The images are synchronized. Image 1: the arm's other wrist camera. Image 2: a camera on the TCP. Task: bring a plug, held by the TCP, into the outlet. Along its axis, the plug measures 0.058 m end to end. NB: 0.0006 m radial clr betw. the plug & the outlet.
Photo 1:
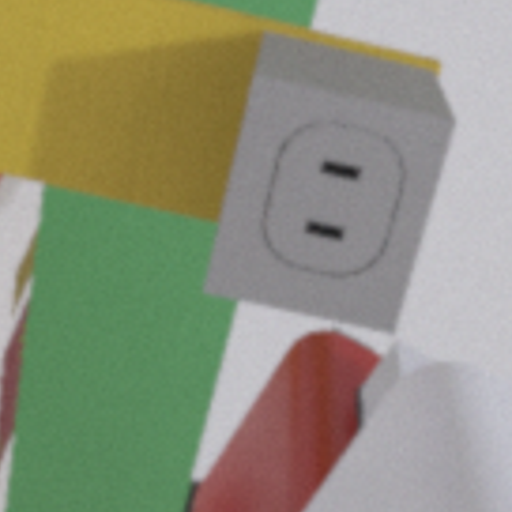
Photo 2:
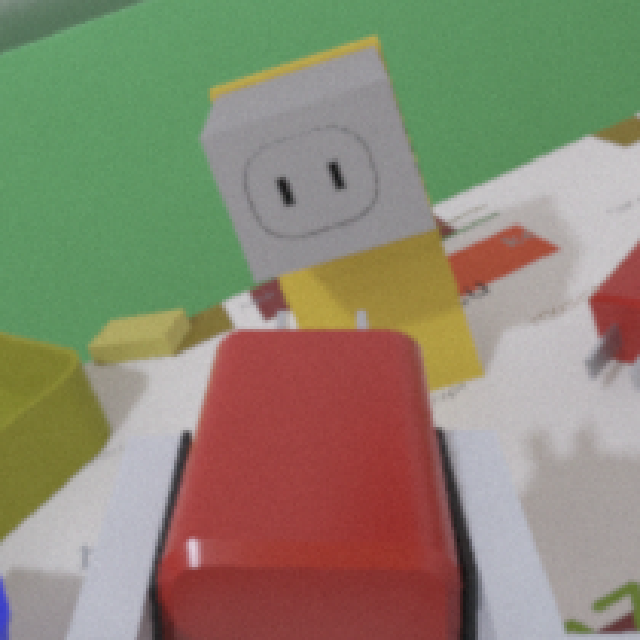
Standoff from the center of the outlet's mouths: 62.1 mm
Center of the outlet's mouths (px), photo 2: (311, 183)
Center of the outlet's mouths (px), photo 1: (332, 200)

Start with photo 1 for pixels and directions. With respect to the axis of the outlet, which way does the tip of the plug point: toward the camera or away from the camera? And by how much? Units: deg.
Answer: Away, 3°

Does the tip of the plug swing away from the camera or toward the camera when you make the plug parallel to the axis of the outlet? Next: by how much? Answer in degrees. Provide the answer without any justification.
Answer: Toward, 3°
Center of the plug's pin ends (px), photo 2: (322, 327)
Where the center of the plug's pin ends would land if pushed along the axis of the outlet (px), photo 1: (323, 201)

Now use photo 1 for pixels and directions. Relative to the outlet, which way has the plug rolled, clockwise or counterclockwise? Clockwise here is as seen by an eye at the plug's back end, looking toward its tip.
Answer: Clockwise

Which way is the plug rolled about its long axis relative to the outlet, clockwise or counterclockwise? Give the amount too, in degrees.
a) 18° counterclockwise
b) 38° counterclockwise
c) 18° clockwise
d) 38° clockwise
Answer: c
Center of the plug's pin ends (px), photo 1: (325, 378)
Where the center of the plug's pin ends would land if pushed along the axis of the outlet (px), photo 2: (316, 189)
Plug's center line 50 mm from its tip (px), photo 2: (312, 581)
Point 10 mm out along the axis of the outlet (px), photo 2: (311, 199)
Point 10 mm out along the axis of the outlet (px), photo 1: (333, 221)
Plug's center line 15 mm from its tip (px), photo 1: (328, 441)

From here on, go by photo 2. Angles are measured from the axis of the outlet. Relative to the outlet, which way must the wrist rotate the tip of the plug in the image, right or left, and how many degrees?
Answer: Left, 3 degrees

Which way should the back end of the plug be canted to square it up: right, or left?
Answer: It should be canted right.
